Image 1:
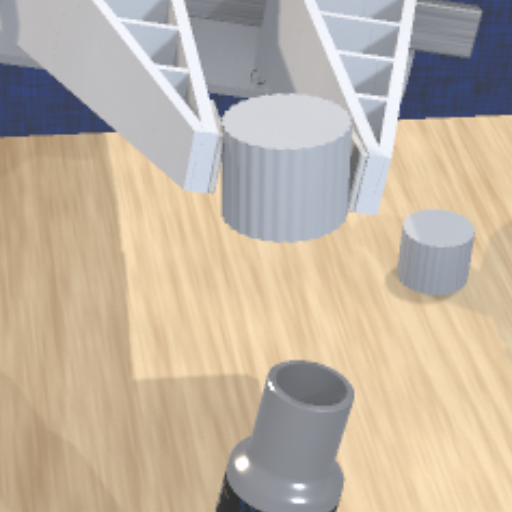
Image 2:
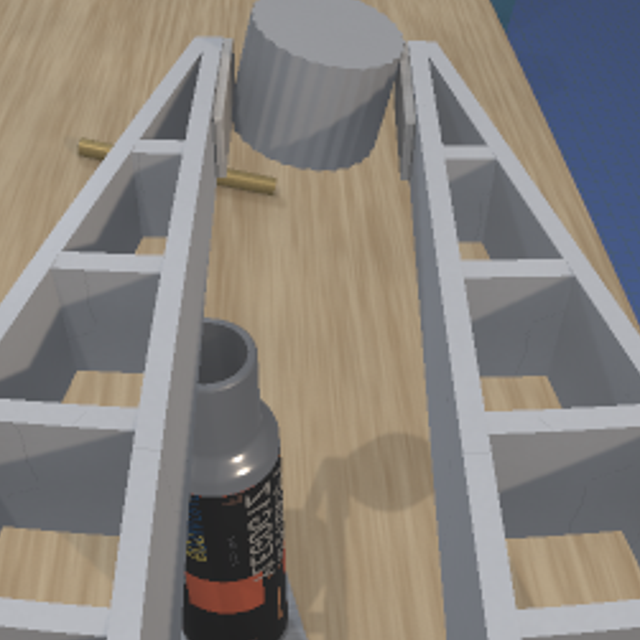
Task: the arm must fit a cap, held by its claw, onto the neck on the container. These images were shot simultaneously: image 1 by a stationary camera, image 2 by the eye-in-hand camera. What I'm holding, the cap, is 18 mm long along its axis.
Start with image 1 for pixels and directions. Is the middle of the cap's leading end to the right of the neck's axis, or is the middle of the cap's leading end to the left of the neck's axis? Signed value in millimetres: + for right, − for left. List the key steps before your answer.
Leading end at (284, 212), neck at (311, 384)
Gap along the axis ≈ 41.2 mm
Pushed straight on, it lands at (236, 399)
Its miss has a component of 68.5 px left
Scale that way ≈ 5.05 px/mm
Offset = 68.5 / 5.05 = 13.6 mm
Answer: -13.6
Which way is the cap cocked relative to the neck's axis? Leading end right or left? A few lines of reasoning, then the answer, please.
Leading end at (284, 212)
10 mm back along its center line: (285, 161)
If it were straight, that would be at (297, 162)
The difference has a component of 11.3 px left
At about 5.66 px/mm, that's 11.3 / 5.66 = 2.0 mm
Its tail end leans asin(2.0 / 10) = 12° that way, so its leading end points right
Answer: right
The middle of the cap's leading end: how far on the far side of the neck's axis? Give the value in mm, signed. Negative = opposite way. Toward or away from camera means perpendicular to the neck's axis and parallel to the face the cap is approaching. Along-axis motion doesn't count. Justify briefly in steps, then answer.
Image 1: leading end at (284, 212), neck at (311, 384)
Image 2: leading end at (302, 125), neck at (204, 352)
Let g be the gap along the axis, d the offset away from image 1's camera, and s the offset to the right in image 1
s ≈ -13.6 mm
In image 1 it looks 28.3 mm out along the axis: 0.85 g + 0.53 d + 0.01 s = 28.3
In image 2 it looks 33.1 mm out along the axis: 0.7 g - 0.65 d + 0.29 s = 33.1
Solving: g = 41.3 mm, d = -12.5 mm
Answer: -12.5
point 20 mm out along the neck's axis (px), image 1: (335, 299)
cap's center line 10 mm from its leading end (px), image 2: (317, 70)
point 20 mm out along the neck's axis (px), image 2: (196, 264)
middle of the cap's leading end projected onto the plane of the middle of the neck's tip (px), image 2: (302, 321)
